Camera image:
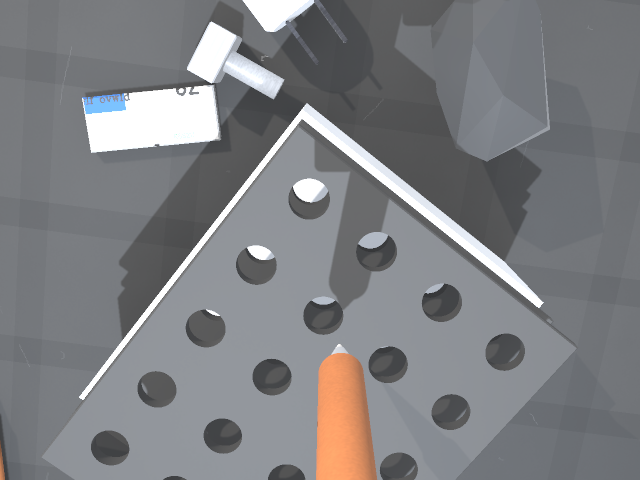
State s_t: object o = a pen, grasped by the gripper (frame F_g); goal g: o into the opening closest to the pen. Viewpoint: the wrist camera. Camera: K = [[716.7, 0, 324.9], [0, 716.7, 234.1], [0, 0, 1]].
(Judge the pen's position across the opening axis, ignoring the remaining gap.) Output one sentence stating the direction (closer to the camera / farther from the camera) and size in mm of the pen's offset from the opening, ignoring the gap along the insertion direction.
The pen is 3.5 mm farther from the camera.

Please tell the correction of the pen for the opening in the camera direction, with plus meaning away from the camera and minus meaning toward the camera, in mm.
-3.5 mm

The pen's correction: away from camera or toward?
Toward the camera.

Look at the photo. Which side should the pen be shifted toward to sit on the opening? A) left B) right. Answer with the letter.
A
